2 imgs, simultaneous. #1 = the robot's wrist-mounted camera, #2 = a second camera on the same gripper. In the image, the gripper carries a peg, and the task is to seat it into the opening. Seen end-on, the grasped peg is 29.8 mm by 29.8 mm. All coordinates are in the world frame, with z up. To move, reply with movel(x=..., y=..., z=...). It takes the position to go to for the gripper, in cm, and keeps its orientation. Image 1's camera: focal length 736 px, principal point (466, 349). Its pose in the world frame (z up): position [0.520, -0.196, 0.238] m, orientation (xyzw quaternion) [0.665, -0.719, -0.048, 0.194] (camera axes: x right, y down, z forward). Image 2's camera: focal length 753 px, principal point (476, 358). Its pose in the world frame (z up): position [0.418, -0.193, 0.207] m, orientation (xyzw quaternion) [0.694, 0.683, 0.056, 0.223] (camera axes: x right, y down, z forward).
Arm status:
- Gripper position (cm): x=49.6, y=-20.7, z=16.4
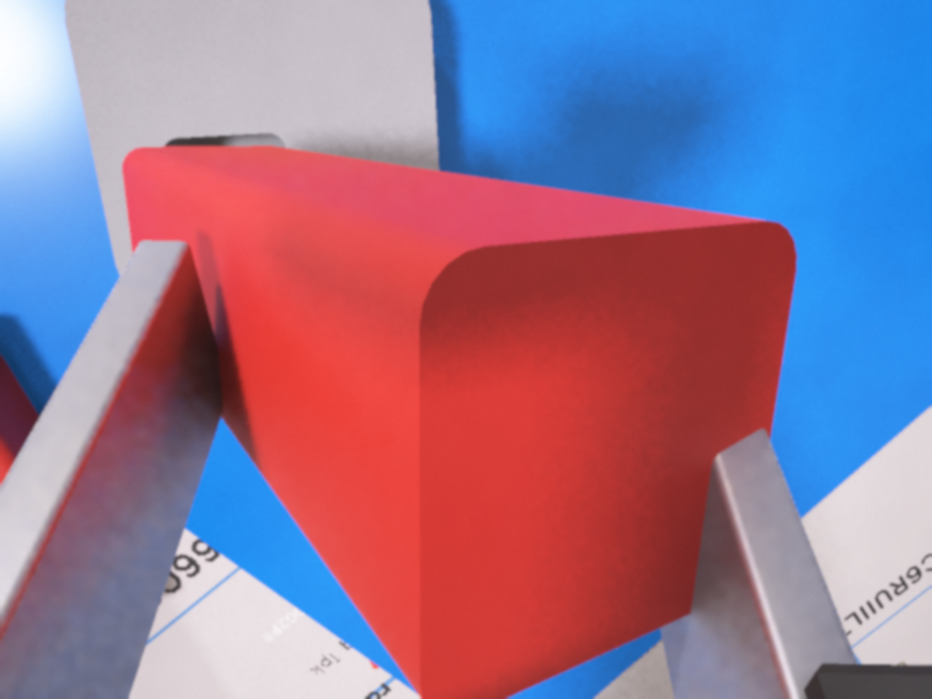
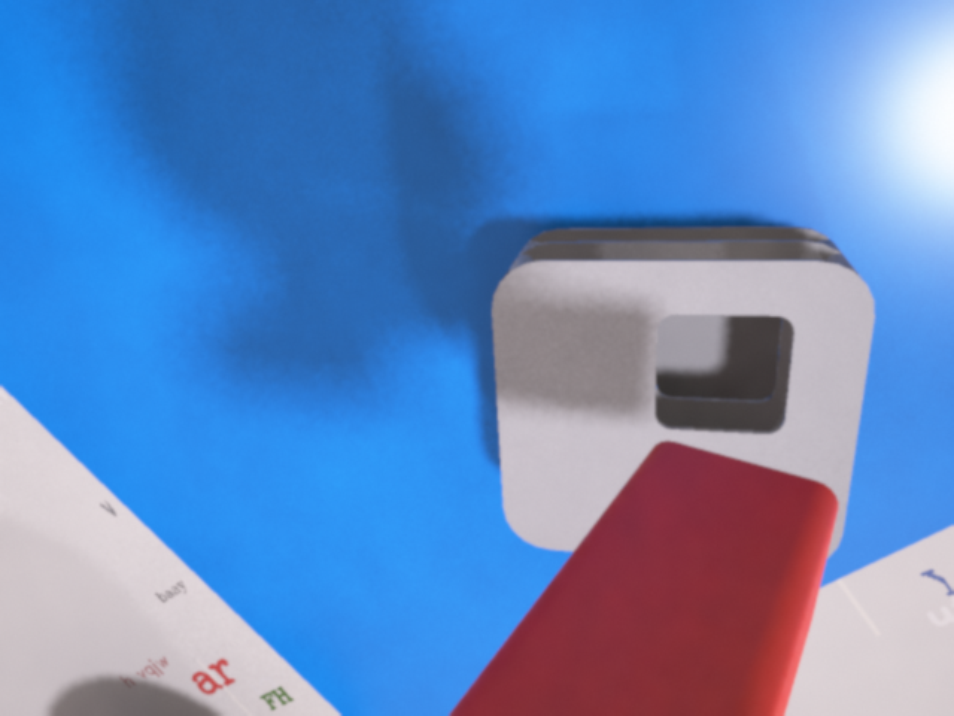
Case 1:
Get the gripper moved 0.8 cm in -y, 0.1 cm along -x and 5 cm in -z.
movel(x=49.5, y=-21.5, z=11.4)
